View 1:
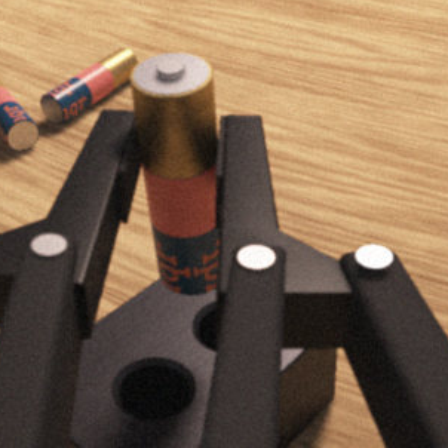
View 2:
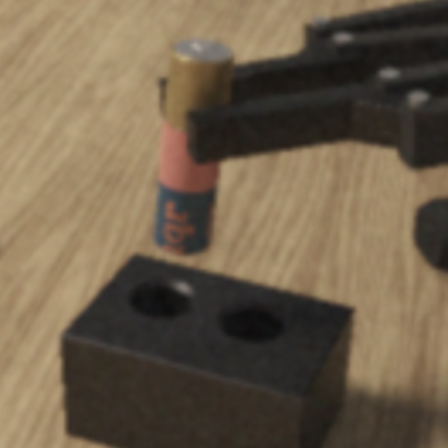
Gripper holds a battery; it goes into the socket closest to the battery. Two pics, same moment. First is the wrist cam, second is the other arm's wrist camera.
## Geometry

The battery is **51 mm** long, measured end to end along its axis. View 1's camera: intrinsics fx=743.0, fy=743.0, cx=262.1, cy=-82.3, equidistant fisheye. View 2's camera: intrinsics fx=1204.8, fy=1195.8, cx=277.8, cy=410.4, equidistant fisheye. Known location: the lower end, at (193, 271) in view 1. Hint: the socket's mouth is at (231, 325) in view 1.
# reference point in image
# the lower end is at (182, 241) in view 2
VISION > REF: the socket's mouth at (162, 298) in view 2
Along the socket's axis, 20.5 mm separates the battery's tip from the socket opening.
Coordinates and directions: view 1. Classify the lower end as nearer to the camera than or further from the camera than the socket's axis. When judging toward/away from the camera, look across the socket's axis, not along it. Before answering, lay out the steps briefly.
View 1: lower end at (193, 271), socket at (231, 325)
View 2: lower end at (182, 241), socket at (162, 298)
Let g be the gap along the axis, d the offset away from view 1's camera, and s the offset to the right in view 1
s ≈ -7.0 mm
In view 1 it looks 11.9 mm out along the axis: 0.67 g + 0.74 d + 0.02 s = 11.9
In view 2 it looks 13.8 mm out along the axis: 0.83 g - 0.21 d + 0.52 s = 13.8
Solving: g = 20.4 mm, d = -2.2 mm
So: Nearer

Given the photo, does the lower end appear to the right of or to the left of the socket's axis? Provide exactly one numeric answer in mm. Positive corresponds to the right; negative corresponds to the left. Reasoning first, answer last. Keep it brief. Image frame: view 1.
Lower end at (193, 271), socket at (231, 325)
Gap along the axis ≈ 20.5 mm
Pushed straight in, it lands at (200, 334)
Its miss has a component of 31.3 px to the left
Scale that way ≈ 4.47 px/mm
Offset = 31.3 / 4.47 = 7.0 mm
So: -7.0

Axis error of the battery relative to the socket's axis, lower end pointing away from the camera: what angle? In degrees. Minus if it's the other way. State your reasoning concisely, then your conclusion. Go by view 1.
Lower end at (193, 271)
50 mm back along its center line: (171, 72)
If it were straight, that would be at (173, 62)
The difference has a component of 9.8 px nearer to the camera
At about 2.71 px/mm, that's 9.8 / 2.71 = 3.6 mm
Its top leans asin(3.6 / 50) = 4° that way, so its lower end points further from the camera
So: 4
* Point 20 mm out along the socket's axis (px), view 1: (226, 263)
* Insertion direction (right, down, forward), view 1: [0.03, 0.96, 0.29]
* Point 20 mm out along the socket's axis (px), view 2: (163, 231)
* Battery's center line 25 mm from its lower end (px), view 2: (192, 149)
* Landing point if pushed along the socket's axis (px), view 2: (181, 311)
